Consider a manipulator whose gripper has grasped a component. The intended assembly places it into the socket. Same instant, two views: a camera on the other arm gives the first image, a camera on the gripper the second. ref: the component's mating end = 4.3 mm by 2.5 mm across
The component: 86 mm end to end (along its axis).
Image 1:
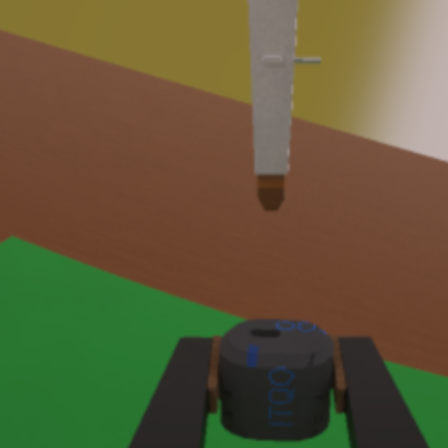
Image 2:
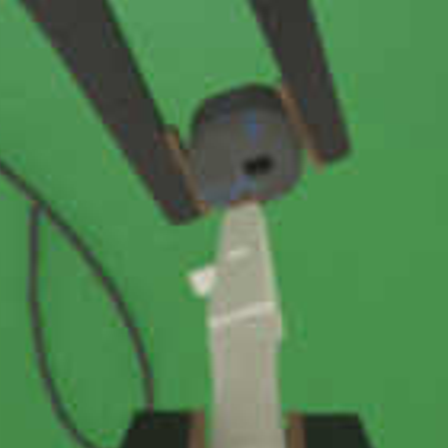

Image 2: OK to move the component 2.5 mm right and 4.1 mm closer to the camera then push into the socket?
Not yet. That move goes the wrong way. Move the component 2.5 mm right and 4.1 mm farther from the camera. Then push it straight in.

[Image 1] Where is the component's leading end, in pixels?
(271, 209)

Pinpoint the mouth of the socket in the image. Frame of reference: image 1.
(265, 332)

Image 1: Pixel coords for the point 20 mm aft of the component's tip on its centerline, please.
(272, 81)

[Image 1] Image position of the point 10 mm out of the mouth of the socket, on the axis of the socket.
(265, 279)

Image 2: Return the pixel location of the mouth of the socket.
(258, 166)

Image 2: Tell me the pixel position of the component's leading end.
(243, 199)

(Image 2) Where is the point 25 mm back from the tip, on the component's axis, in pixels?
(244, 273)

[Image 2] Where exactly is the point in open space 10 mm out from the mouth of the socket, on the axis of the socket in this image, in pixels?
(259, 189)

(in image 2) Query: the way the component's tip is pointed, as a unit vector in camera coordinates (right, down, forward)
[0.01, -0.22, 0.98]

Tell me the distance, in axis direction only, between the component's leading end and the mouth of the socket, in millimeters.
23.5

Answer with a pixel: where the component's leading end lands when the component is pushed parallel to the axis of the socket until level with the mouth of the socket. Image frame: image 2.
(243, 144)

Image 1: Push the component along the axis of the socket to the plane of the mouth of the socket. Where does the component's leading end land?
(269, 345)
